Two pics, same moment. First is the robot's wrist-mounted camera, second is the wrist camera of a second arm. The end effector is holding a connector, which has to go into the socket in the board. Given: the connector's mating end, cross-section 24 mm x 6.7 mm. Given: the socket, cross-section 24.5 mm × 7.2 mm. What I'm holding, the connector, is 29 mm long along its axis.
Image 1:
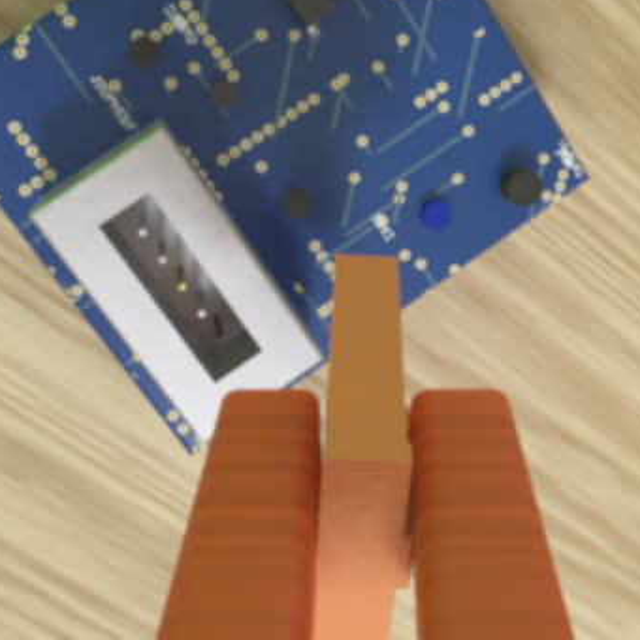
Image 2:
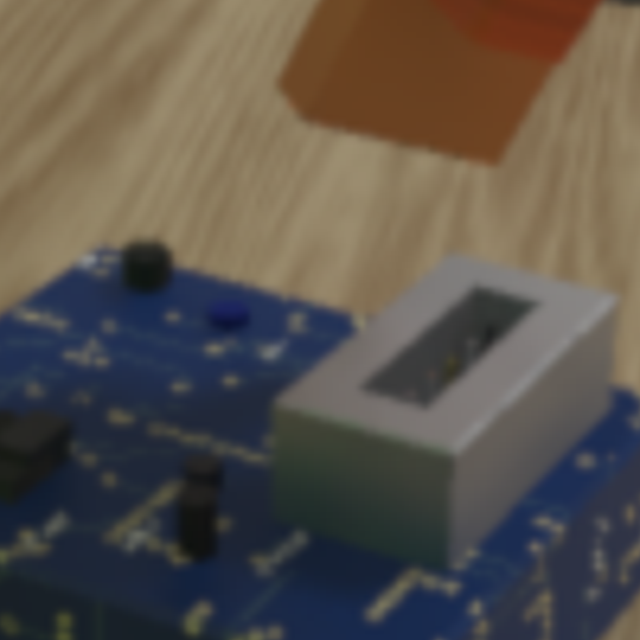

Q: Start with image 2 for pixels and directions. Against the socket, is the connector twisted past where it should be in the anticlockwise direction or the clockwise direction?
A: clockwise

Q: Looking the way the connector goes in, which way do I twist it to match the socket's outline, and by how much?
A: Counterclockwise, 34.1°

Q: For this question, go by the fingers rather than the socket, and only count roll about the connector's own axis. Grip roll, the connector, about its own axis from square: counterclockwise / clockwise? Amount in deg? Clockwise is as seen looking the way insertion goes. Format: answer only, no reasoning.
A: Clockwise, 3.7 deg

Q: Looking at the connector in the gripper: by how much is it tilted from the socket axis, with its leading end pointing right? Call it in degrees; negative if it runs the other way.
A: -25.2

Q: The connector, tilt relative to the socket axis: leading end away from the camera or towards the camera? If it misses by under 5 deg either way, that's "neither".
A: neither

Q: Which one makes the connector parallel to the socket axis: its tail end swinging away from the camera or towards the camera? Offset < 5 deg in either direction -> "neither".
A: neither

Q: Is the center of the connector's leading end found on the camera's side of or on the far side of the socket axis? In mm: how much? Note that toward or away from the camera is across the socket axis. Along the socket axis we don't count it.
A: Far side, 18.1 mm
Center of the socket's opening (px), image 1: (182, 290)
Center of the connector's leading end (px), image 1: (359, 340)
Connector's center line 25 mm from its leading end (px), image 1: (358, 521)
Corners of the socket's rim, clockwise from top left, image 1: (97, 226), (149, 192), (263, 350), (214, 384)
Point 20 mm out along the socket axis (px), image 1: (187, 340)
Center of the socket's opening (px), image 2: (452, 344)
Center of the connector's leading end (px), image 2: (387, 128)
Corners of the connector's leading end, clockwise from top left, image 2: (273, 85), (466, 133), (496, 169), (301, 123)
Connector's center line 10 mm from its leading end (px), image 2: (434, 40)
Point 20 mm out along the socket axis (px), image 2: (461, 148)
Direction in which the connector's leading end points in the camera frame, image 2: [-0.44, 0.76, 0.47]
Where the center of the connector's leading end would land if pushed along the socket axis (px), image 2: (382, 256)
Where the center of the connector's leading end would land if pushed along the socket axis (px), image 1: (337, 307)

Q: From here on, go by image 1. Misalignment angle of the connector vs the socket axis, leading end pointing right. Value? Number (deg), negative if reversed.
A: 17.9

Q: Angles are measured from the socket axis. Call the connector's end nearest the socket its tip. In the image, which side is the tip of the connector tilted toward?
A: Right
